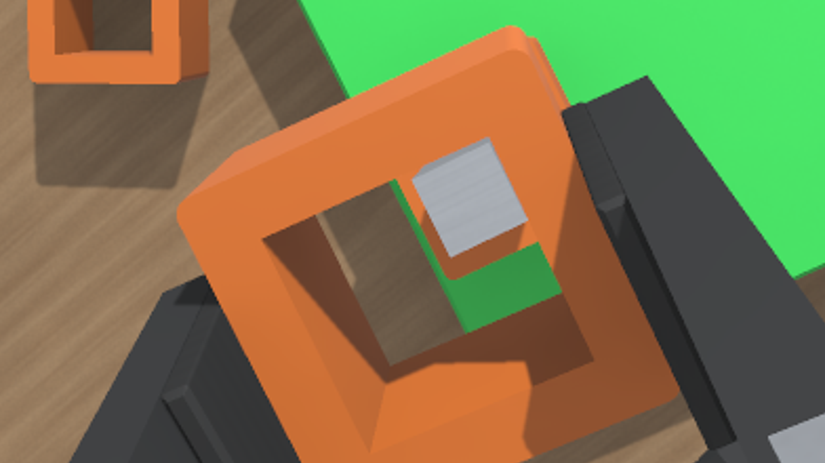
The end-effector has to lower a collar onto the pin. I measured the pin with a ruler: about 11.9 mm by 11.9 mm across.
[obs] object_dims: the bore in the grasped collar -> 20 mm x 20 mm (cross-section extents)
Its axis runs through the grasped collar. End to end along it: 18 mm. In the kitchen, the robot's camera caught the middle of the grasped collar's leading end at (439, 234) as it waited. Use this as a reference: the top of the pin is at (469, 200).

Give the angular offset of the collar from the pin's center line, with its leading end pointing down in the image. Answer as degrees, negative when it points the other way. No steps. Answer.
-4.4
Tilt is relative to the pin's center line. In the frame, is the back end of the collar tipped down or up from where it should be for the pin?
down
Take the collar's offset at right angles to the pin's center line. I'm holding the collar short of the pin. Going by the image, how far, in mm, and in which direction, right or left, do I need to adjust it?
1.3 mm, left
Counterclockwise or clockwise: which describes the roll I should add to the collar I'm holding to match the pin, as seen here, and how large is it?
Counterclockwise, 2.1°.
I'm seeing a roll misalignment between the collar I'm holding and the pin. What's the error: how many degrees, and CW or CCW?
2.1° CW
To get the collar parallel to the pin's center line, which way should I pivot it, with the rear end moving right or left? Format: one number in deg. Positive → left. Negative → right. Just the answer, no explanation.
4.0
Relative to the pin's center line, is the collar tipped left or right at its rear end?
Right
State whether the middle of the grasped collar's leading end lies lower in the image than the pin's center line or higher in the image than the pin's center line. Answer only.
Higher
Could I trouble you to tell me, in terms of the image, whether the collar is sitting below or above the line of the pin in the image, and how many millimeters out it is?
Above, 5.0 mm
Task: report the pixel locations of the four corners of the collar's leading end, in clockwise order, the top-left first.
(223, 156), (519, 19), (655, 313), (364, 435)
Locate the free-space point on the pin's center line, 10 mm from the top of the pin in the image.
(462, 214)
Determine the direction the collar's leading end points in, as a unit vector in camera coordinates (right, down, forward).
[0.07, -0.15, 0.99]
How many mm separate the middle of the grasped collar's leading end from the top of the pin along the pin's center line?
Can't tell exactly from nearly end-on: roughly 41 to 58 mm. A side view would settle it.
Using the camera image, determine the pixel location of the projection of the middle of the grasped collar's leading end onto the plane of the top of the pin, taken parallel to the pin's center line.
(479, 164)
